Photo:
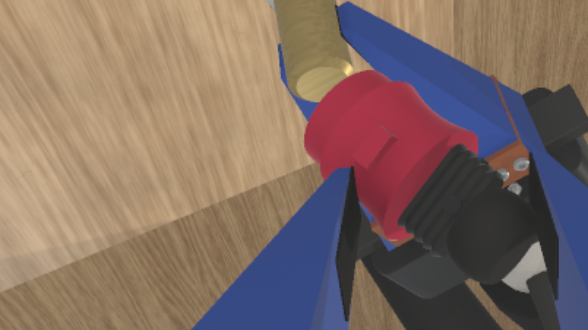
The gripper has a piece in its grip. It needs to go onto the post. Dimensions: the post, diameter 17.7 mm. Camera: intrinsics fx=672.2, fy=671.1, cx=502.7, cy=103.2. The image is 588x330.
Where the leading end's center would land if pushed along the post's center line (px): [335, 64]

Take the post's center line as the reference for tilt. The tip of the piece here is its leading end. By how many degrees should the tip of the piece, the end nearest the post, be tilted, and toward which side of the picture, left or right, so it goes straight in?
30.6° to the right

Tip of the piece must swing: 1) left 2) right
2
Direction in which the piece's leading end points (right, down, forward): [-0.75, -0.54, 0.37]

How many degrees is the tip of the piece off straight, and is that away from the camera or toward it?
1.5°, toward the camera

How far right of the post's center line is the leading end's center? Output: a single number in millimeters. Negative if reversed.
4.3

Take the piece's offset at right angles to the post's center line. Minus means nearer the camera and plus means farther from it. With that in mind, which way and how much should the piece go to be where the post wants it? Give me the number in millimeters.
+6.7 mm

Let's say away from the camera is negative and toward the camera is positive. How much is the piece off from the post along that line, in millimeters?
+6.7 mm
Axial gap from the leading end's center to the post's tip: 17.7 mm
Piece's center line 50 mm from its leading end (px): [500, 241]
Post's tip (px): [323, 85]
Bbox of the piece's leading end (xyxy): [303, 69, 387, 159]
